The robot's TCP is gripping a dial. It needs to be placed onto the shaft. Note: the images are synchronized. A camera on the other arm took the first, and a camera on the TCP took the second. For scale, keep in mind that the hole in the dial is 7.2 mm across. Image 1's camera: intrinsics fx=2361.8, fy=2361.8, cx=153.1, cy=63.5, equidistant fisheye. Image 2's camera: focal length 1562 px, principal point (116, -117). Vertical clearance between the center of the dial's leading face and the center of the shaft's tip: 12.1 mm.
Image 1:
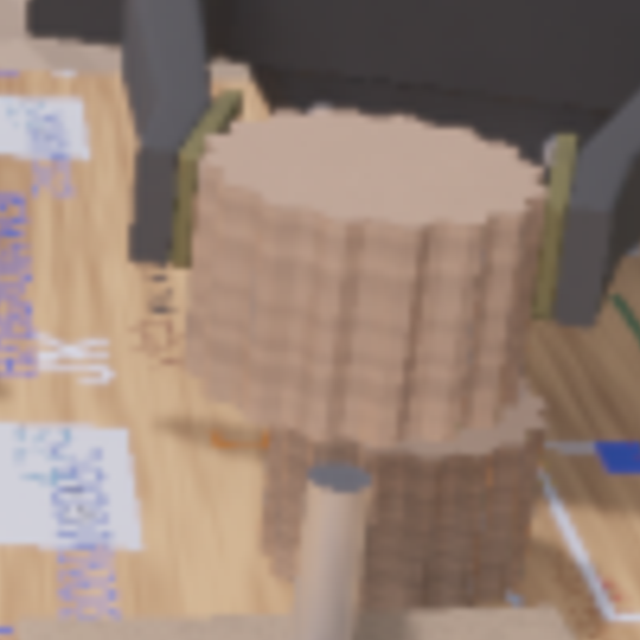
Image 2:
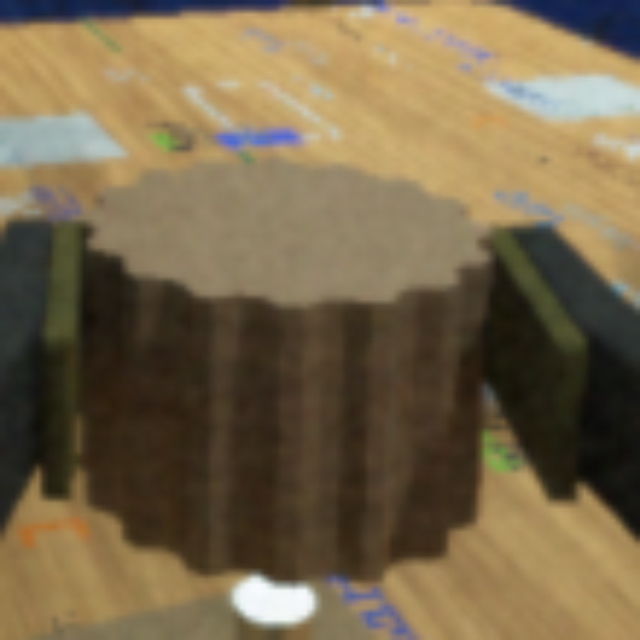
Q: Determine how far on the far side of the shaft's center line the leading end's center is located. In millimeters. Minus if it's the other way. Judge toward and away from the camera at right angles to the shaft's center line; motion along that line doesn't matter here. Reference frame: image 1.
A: 0
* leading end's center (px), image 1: (351, 372)
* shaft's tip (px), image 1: (339, 477)
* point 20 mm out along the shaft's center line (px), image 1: (359, 302)
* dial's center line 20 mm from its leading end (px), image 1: (372, 190)
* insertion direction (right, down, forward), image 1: [-0.07, 0.96, 0.28]
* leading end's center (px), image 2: (277, 471)
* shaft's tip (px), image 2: (274, 599)
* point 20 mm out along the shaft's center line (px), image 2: (279, 386)
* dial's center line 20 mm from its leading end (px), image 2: (283, 253)
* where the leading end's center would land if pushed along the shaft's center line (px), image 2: (274, 599)
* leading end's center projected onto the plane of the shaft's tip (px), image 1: (339, 477)

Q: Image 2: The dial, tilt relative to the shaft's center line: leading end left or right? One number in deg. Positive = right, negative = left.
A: 0
